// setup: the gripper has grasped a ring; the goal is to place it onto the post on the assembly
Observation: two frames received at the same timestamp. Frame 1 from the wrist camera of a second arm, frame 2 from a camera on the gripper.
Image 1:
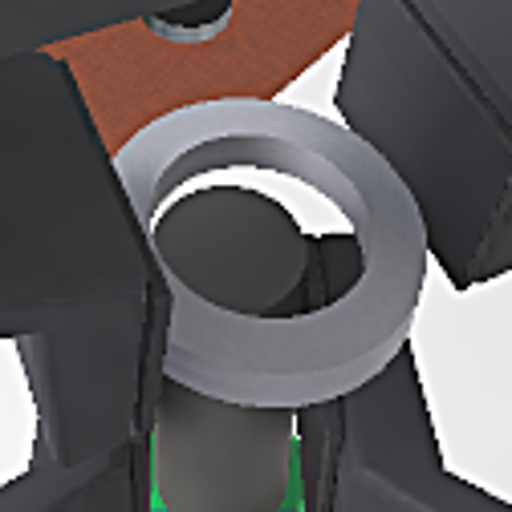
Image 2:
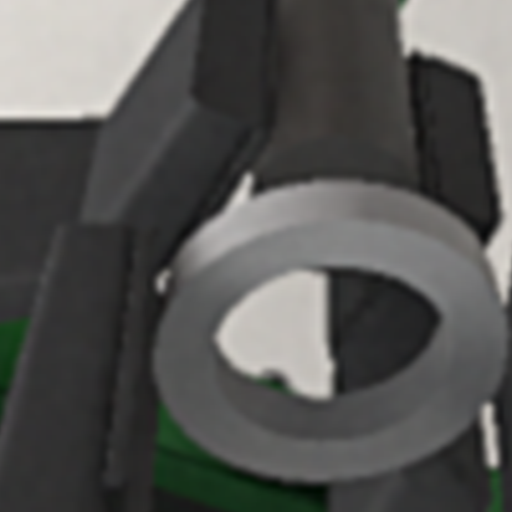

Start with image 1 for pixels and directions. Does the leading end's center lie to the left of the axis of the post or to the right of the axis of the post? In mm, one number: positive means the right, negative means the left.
2.7
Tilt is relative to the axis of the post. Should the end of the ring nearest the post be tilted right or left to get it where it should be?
right
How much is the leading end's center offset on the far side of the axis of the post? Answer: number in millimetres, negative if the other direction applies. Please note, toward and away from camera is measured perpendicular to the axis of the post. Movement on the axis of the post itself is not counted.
-5.7
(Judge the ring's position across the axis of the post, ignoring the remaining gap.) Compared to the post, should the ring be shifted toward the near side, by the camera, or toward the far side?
Toward the far side, 5.7 mm.
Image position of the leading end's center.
(255, 252)
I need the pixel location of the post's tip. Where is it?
(228, 245)
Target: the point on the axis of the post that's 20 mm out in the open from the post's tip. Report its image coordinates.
(233, 101)
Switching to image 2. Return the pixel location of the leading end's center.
(328, 312)
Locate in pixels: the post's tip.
(335, 207)
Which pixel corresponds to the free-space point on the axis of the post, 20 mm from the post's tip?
(340, 384)
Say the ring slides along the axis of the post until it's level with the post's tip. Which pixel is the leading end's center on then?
(327, 260)
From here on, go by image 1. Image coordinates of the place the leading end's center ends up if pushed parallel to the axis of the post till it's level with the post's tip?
(253, 296)
